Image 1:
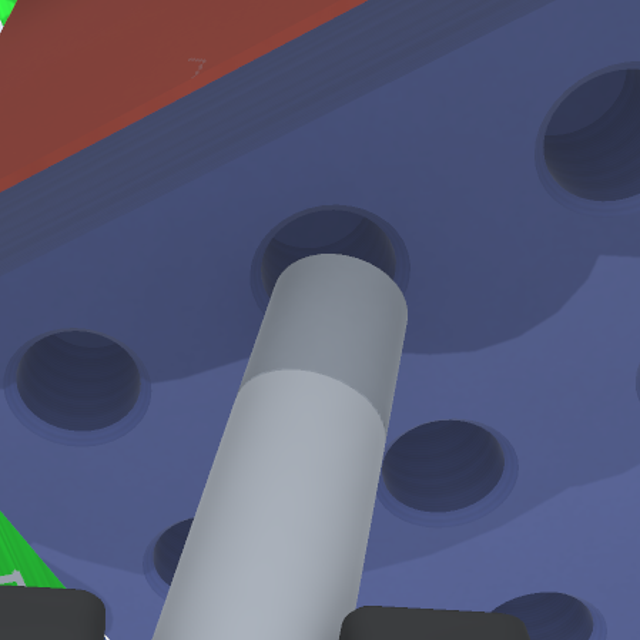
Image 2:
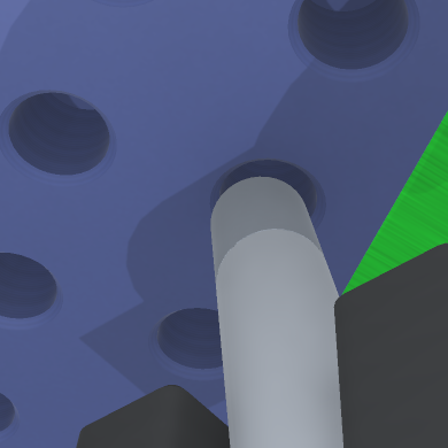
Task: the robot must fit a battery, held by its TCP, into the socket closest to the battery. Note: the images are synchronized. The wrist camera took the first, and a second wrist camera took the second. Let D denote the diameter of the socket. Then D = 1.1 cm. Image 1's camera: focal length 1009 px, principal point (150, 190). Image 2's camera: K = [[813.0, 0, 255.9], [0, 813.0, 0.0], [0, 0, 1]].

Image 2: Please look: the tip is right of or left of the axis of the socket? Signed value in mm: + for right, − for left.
-0.9
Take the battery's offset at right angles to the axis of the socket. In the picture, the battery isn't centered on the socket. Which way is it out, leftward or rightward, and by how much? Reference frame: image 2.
Leftward, 0.9 mm
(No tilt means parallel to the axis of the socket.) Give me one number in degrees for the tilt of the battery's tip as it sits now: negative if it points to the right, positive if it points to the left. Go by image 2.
+7°
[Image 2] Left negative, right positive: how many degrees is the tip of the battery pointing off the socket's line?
-7°
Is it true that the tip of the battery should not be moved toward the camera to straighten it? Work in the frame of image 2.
No
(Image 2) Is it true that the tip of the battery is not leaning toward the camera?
Yes
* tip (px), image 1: (340, 303)
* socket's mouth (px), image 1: (329, 275)
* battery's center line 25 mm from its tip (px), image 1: (268, 574)
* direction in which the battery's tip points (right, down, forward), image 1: [0.31, -0.56, 0.77]
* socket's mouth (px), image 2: (267, 204)
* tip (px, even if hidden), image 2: (259, 221)
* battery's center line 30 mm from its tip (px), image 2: (300, 404)
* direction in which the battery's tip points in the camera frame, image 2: [-0.09, -0.17, 0.98]
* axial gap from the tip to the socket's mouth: 3.0 mm
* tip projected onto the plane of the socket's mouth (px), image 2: (260, 202)
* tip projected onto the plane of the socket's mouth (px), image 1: (334, 283)
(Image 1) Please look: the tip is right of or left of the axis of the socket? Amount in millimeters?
right, 0.2 mm
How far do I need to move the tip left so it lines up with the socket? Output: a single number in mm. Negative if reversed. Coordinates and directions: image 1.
0.2
